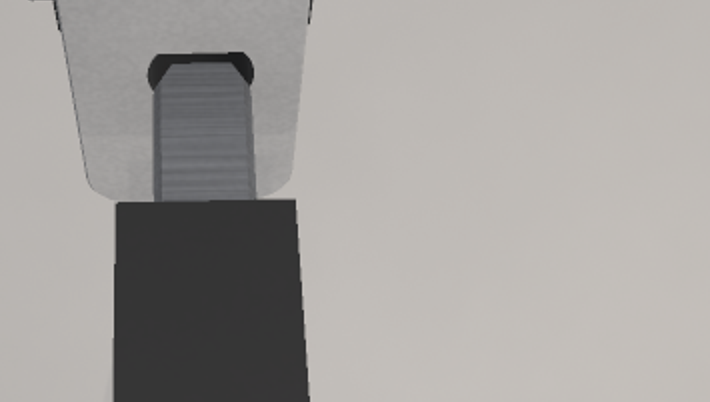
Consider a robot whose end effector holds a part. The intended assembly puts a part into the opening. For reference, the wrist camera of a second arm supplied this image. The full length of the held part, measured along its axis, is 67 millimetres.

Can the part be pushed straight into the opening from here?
Yes. It's lined up and straight, so push it straight in.
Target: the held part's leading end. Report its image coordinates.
x=201, y=76
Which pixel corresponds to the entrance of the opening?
x=200, y=75
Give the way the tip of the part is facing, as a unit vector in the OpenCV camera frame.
[-0.03, -0.90, 0.44]
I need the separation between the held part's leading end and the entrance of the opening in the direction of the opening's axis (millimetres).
0.2 mm
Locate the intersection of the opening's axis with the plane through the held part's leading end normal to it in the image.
x=200, y=76
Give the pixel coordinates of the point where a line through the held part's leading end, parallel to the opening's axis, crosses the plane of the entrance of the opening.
x=201, y=75
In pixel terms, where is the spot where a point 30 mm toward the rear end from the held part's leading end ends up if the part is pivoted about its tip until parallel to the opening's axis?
x=211, y=303
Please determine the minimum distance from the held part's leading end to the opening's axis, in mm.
0.1 mm
